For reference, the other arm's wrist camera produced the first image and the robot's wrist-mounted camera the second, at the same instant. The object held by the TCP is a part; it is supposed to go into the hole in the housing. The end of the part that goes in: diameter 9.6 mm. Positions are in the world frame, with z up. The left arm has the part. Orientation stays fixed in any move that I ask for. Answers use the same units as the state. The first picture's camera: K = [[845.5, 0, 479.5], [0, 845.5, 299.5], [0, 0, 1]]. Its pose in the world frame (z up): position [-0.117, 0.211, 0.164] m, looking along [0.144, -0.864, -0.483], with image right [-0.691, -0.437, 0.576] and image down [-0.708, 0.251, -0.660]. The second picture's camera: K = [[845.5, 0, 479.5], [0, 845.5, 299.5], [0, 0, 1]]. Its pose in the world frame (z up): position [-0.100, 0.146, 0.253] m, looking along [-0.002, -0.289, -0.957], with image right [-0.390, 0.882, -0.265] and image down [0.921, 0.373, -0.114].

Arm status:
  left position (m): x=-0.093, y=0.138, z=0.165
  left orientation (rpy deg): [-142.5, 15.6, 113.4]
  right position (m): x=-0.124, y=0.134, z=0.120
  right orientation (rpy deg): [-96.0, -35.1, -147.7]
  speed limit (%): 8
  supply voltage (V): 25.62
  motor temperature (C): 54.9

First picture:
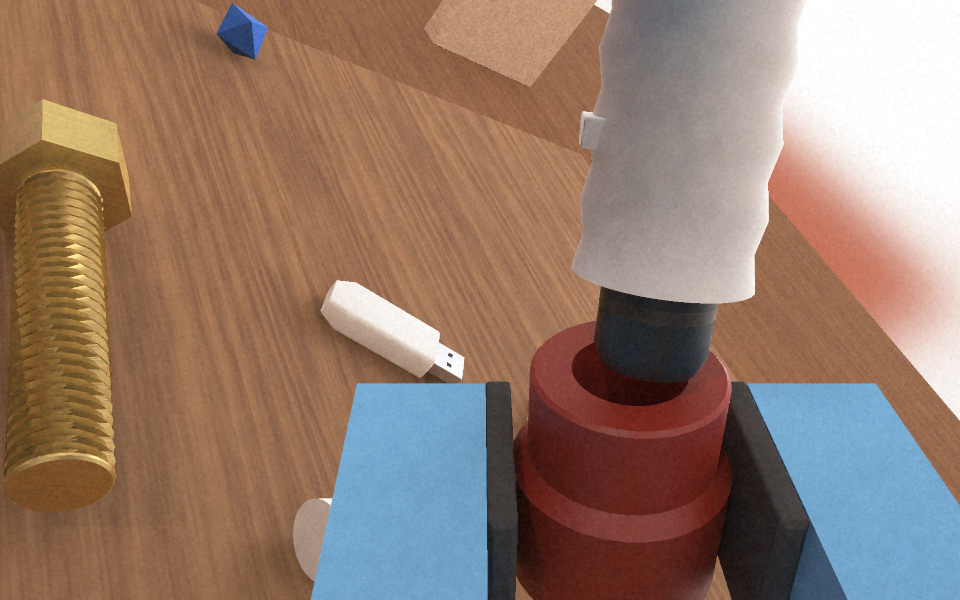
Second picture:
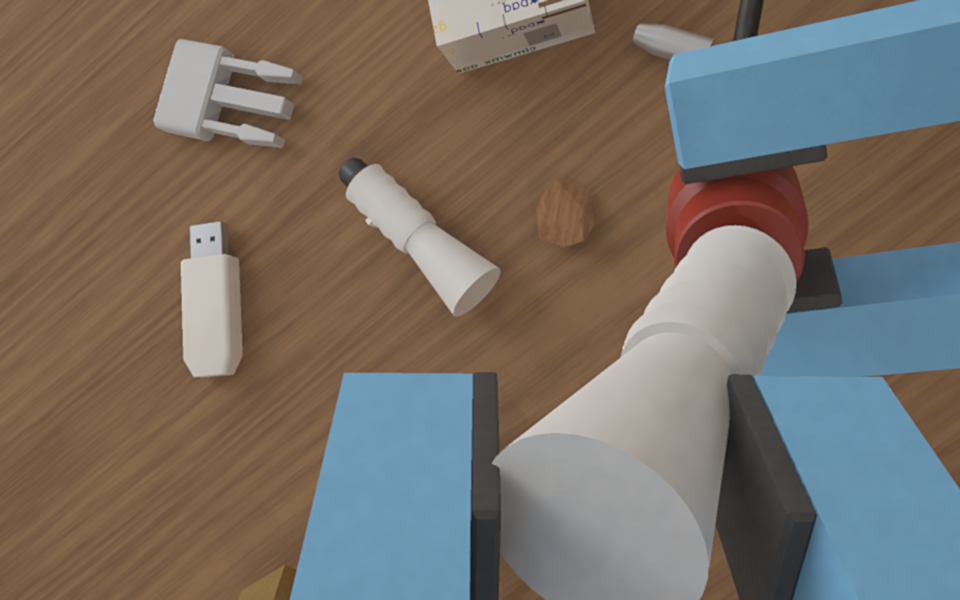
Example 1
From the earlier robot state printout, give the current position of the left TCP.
x=-0.093, y=0.138, z=0.165
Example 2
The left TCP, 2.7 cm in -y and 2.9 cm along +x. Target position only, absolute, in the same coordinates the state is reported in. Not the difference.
x=-0.064, y=0.111, z=0.165
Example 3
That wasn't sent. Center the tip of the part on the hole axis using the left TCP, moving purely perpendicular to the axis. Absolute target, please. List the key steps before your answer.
Now at x=-0.093, y=0.138, z=0.165
Move by x=0.002, y=-0.001, z=-0.001
x: -0.093 + 0.002 = -0.091
y: 0.138 - 0.001 = 0.137
z: 0.165 - 0.001 = 0.164
Answer: x=-0.091, y=0.137, z=0.164
